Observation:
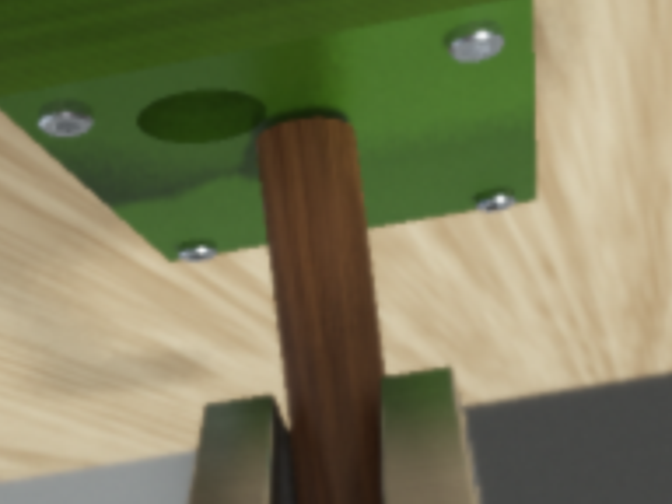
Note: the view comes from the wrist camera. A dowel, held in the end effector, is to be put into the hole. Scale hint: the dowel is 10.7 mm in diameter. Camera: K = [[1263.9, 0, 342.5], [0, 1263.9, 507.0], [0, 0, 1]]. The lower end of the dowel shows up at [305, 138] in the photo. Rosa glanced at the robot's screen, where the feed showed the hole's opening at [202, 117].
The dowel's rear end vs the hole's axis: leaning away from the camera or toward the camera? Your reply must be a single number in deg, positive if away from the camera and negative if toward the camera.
0
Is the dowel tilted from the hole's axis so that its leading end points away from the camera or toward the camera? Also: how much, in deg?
0°
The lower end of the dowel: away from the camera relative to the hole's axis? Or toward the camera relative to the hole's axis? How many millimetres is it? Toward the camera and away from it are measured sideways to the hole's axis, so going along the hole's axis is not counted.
4.3 mm away
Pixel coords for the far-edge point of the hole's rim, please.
[207, 142]
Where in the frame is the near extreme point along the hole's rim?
[196, 90]
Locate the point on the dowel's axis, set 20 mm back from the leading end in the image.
[328, 323]
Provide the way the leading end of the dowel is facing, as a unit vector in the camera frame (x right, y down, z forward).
[-0.12, -0.99, 0.09]
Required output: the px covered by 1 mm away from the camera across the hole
4.0
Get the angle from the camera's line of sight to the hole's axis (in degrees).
67
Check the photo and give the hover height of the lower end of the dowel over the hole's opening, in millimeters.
1.7
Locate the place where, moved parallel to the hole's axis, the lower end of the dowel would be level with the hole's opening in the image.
[303, 123]
